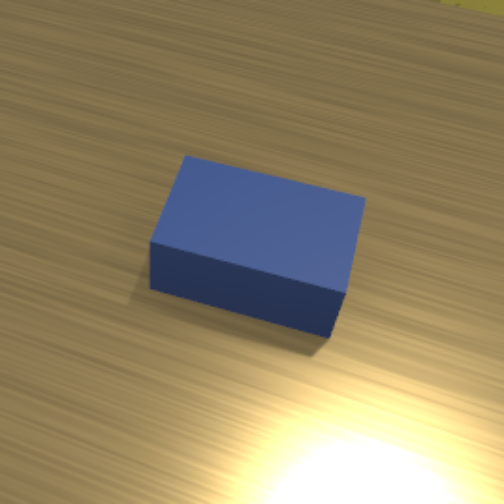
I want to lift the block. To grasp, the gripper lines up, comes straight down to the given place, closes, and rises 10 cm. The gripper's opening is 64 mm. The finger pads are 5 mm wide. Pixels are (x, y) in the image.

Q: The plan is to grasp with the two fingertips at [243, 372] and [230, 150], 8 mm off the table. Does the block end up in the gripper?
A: Yes.
